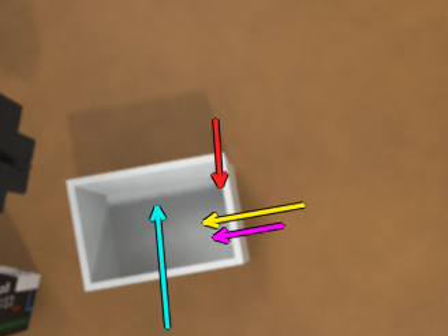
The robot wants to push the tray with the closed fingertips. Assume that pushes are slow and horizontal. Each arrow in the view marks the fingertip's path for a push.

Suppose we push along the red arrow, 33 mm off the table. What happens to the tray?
It slides, and turns clockwise by about 30° (seen from above).
